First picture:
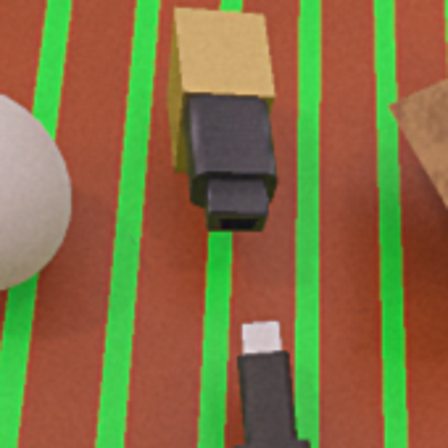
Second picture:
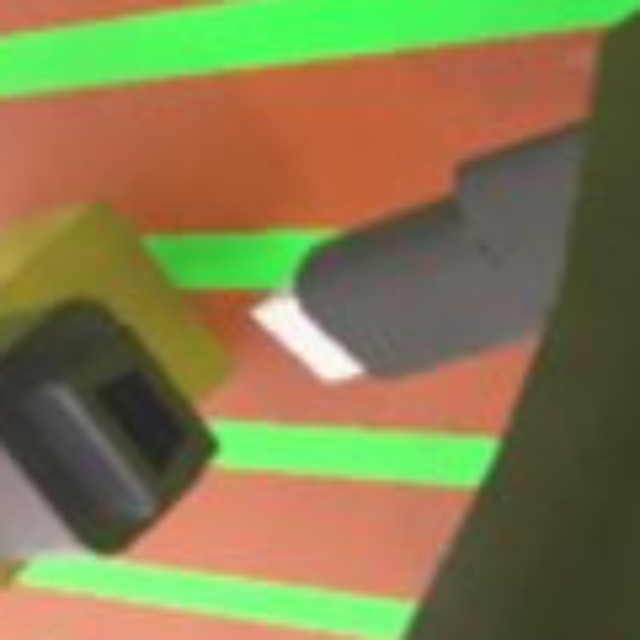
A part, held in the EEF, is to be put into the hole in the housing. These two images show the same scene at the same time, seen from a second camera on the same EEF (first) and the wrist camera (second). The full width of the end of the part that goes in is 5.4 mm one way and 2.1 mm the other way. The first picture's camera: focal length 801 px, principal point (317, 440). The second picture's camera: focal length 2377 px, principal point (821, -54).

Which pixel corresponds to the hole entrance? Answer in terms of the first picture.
(237, 223)
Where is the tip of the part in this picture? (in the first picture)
(260, 324)
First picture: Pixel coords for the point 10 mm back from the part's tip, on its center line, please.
(266, 390)
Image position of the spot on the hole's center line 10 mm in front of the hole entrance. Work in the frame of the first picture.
(244, 283)
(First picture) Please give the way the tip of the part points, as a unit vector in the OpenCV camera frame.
[-0.10, -0.99, 0.13]
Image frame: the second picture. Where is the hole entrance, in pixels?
(143, 417)
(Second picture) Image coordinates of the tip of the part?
(299, 330)
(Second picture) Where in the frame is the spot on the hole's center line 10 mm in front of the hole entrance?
(236, 403)
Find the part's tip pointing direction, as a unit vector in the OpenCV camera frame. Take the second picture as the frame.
[-0.73, 0.30, 0.62]
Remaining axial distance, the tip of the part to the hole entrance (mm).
15.5 mm
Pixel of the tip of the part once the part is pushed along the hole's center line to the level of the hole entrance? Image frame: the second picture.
(151, 359)
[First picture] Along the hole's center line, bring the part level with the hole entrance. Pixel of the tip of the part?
(249, 232)
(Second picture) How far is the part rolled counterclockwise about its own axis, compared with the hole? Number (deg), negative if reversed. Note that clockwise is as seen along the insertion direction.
+12
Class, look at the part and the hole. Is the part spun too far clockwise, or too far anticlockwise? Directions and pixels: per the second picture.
anticlockwise
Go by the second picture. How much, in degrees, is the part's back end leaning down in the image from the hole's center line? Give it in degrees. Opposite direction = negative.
-5
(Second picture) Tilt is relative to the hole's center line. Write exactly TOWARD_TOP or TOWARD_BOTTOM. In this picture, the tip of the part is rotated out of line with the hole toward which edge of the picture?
TOWARD_BOTTOM
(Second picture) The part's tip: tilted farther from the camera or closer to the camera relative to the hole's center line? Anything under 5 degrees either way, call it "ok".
Closer
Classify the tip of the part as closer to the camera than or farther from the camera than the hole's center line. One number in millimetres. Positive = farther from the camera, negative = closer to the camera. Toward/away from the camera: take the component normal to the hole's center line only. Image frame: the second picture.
+0.9
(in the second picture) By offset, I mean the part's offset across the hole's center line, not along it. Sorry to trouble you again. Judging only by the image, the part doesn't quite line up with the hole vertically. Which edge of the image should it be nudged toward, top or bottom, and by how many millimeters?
Bottom, 3.0 mm
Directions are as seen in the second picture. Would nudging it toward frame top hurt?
Yes
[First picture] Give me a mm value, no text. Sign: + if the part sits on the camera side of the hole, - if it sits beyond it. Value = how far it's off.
-2.7
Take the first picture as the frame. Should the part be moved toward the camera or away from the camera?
toward the camera
